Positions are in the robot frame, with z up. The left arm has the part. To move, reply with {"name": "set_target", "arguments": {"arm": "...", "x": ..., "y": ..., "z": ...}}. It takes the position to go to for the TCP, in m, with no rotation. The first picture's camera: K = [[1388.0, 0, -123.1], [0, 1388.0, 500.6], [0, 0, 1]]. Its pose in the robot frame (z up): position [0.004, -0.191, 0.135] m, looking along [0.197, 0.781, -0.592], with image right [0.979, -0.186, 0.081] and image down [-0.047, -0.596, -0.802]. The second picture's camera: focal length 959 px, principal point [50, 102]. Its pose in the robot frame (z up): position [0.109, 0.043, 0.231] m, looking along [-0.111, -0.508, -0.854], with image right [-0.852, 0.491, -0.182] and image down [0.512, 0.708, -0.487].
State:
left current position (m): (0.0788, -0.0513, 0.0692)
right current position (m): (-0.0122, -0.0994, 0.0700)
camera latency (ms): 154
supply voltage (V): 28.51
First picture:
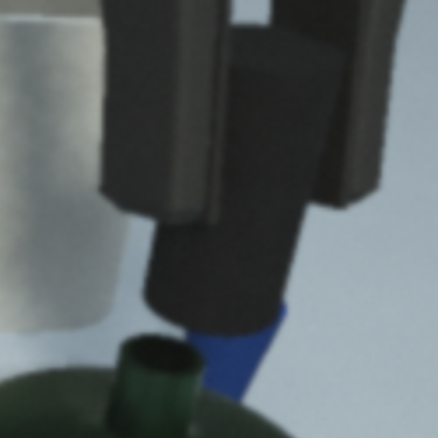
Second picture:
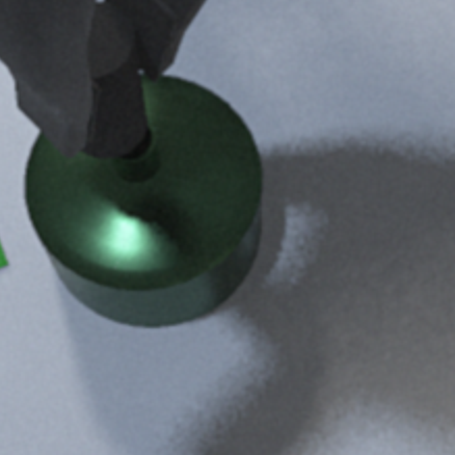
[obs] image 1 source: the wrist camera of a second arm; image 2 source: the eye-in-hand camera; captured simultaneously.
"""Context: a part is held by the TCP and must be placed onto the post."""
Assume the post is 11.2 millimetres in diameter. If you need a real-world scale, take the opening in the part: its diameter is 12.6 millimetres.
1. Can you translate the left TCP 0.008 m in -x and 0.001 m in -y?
{"name": "set_target", "arguments": {"arm": "left", "x": 0.0708, "y": -0.0523, "z": 0.0692}}
